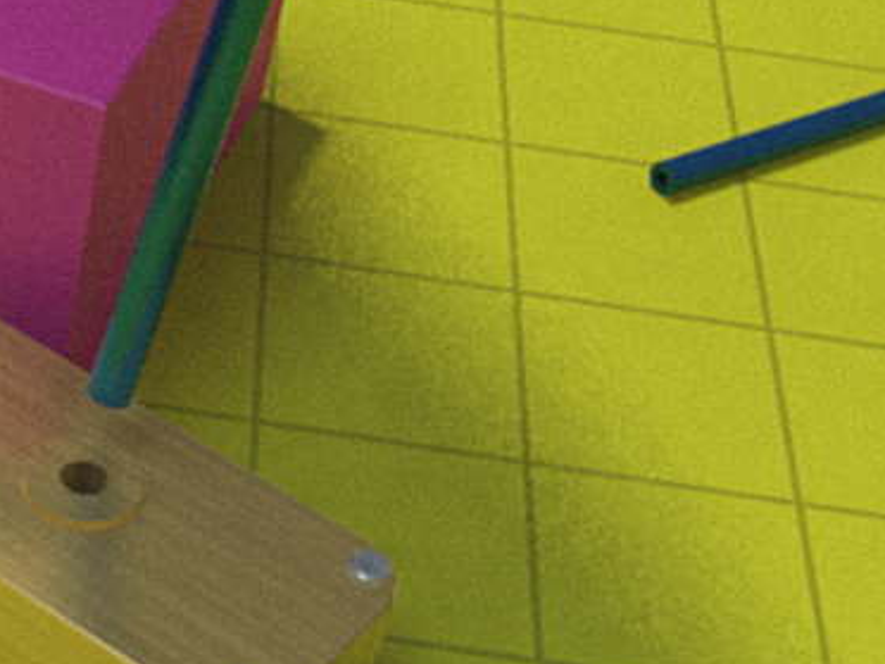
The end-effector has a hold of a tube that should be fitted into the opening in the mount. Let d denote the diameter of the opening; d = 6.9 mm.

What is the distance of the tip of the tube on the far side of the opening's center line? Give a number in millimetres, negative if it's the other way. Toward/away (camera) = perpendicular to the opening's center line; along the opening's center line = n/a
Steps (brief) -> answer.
Tip at [109, 394], opening at [84, 477]
Gap along the axis ≈ 7.2 mm
Pushed straight in, it lands at [102, 432]
Its miss has a component of 48.2 px away from the camera
Scale that way ≈ 4.82 px/mm
Offset = 48.2 / 4.82 = 10.0 mm
=> +10.0

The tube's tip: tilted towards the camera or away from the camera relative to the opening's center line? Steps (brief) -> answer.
If it were straight, the tube would be seen about 49° from end-on
It's seen about 55° from end-on
Its upper end leans 55 - 49 = 6° away from the camera, so its tip points towards the camera
=> towards

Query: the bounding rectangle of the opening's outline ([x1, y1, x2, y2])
[59, 461, 109, 495]

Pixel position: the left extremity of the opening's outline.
[60, 473]

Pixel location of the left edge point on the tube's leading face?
[87, 387]

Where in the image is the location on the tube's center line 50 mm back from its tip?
[215, 86]

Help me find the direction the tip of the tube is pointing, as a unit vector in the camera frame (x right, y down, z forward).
[-0.23, 0.73, 0.65]

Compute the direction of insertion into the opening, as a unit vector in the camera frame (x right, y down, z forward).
[-0.10, 0.69, 0.71]

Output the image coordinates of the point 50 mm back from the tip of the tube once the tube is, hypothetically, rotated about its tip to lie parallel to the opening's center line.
[165, 95]

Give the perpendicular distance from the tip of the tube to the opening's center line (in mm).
10.1 mm
